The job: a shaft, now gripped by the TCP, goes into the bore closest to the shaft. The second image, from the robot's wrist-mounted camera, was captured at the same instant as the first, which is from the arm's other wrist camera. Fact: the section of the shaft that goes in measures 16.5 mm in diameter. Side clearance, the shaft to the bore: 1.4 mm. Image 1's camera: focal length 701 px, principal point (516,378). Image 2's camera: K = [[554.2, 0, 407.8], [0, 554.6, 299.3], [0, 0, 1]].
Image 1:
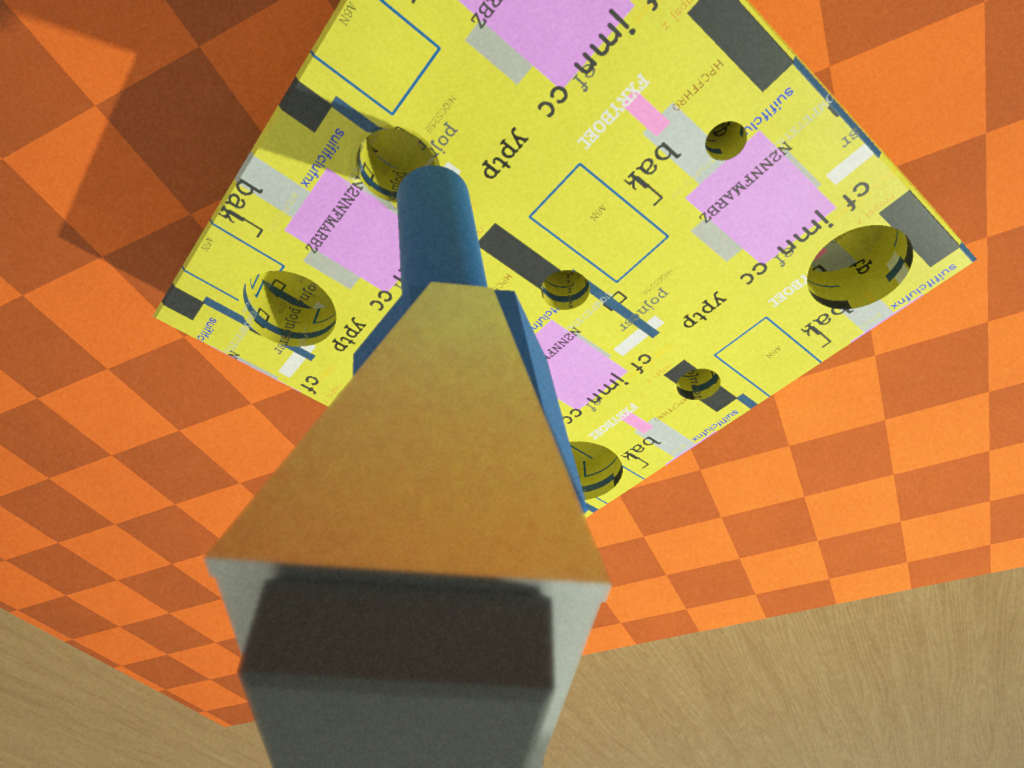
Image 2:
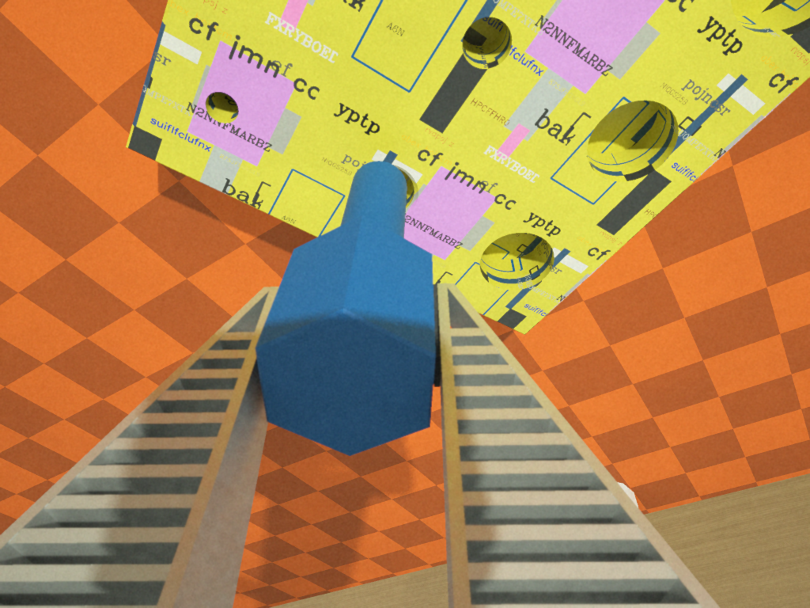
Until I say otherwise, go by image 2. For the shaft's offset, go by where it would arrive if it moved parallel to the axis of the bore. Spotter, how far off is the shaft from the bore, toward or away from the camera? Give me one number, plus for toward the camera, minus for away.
+9.9 mm
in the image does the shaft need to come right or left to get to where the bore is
right
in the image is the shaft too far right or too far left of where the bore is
too far left
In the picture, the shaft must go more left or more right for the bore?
More right
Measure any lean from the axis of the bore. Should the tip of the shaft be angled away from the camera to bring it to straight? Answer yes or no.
no
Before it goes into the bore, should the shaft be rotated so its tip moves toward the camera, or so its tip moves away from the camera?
It should be rotated so its tip moves toward the camera.
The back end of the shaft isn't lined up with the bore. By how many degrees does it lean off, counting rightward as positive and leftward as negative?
-2°
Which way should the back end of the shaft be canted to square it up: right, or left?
It should be canted right.
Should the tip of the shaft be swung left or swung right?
It should be swung left.
